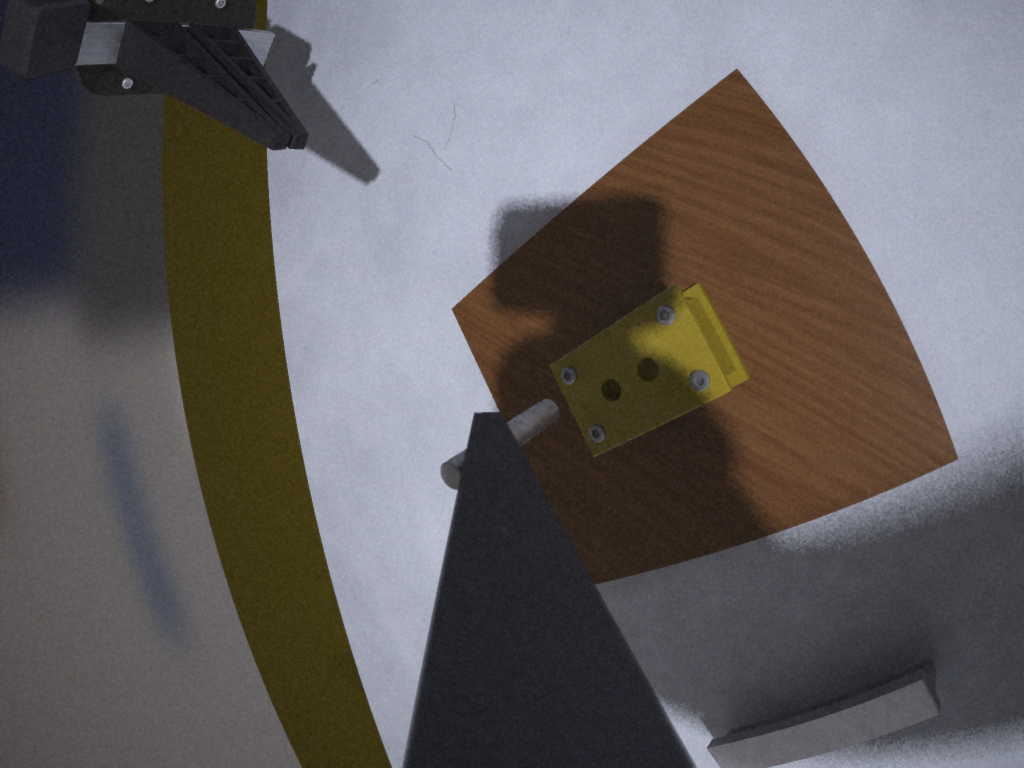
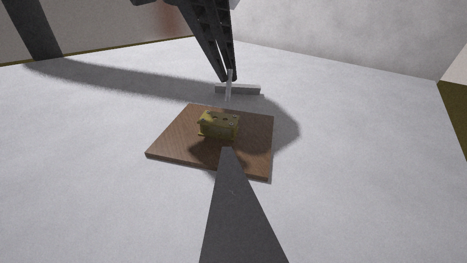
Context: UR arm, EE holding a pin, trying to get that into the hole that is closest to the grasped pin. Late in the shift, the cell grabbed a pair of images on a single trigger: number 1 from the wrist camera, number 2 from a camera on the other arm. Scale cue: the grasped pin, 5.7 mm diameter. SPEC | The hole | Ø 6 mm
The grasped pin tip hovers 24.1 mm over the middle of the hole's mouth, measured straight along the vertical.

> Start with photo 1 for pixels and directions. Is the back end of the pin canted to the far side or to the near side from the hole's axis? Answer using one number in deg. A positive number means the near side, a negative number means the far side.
0
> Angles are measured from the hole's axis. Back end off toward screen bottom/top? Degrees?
Toward screen bottom, 9°
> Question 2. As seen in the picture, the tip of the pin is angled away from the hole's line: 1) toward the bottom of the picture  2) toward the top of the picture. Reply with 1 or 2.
2
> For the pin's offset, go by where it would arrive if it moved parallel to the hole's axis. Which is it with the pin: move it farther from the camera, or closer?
Move it closer to the camera, 2 mm.
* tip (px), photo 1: (549, 410)
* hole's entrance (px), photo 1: (611, 390)
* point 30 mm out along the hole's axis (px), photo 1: (541, 416)
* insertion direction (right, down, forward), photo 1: [0.65, -0.17, 0.74]
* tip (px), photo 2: (227, 101)
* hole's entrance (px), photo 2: (225, 119)
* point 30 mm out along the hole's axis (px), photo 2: (225, 95)
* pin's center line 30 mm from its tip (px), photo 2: (229, 72)
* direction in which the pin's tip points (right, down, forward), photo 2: [-0.10, 0.88, 0.46]
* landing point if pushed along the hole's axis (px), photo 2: (226, 120)
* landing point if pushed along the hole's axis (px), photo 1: (603, 390)
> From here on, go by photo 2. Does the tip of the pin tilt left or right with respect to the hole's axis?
left
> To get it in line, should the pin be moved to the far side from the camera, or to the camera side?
To the far side from the camera, 1 mm.
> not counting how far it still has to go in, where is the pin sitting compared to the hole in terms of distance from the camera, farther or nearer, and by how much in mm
nearer, 1 mm
